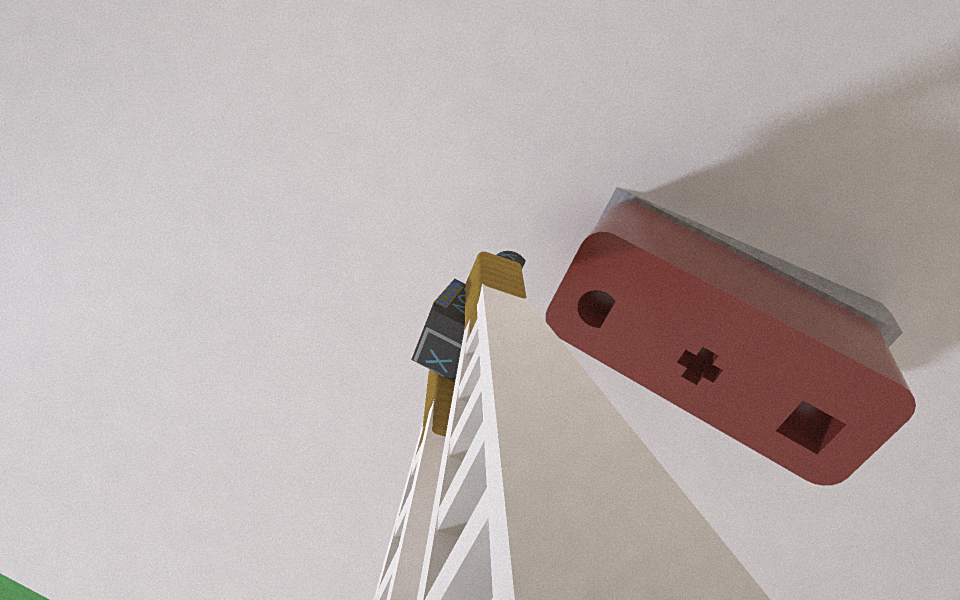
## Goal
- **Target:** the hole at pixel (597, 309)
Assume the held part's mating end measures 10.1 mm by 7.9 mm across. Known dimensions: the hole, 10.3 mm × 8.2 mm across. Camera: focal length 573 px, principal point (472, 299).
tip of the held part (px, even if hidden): (509, 268)
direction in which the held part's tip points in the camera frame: [0.30, -0.40, 0.87]
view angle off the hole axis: 25°
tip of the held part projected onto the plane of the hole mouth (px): (517, 262)
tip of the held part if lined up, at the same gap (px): (592, 317)
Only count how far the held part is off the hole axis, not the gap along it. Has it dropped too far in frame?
No
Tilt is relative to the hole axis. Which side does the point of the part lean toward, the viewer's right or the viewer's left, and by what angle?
The viewer's left, 6°
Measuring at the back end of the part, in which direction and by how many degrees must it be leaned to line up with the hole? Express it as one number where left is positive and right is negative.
+6°
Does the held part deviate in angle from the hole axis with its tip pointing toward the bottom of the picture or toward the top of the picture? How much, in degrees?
up, 2°
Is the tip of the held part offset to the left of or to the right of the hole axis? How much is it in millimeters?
left, 21.7 mm
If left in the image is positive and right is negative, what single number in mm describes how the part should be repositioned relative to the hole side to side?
-21.7 mm
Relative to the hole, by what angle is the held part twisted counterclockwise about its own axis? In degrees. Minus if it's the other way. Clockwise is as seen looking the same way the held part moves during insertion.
1
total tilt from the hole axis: 6°
